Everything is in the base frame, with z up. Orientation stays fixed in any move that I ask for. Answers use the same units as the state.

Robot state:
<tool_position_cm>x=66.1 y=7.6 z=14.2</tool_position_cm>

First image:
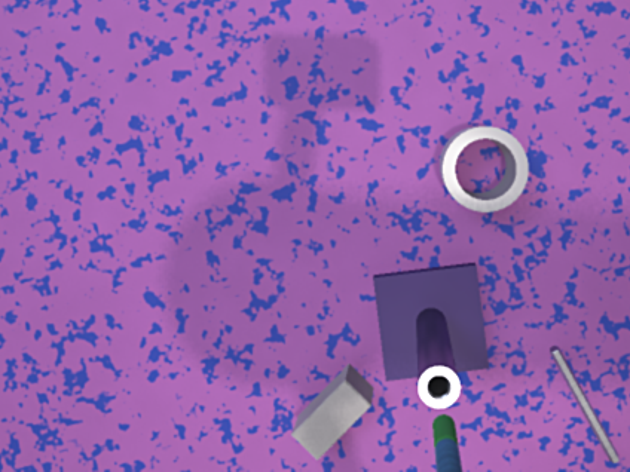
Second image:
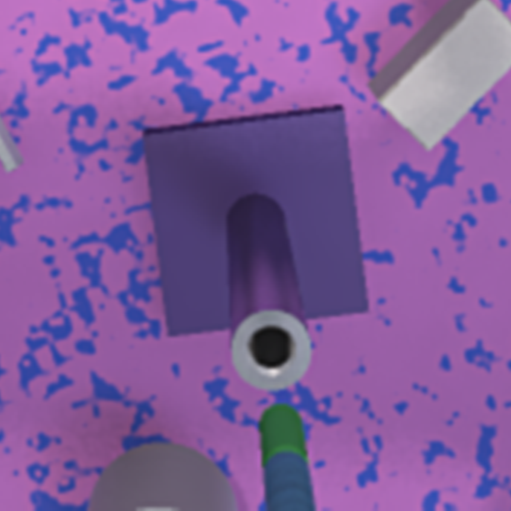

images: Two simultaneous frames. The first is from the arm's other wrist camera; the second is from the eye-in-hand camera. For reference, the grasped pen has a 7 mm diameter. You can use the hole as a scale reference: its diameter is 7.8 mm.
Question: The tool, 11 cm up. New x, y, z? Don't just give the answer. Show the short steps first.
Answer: Now at x=66.1 y=7.6 z=14.2
Move by x=0.0 y=0.0 z=11.0
x: 66.1 + 0.0 = 66.1
y: 7.6 + 0.0 = 7.6
z: 14.2 + 11.0 = 25.2
Answer: x=66.1 y=7.6 z=25.2
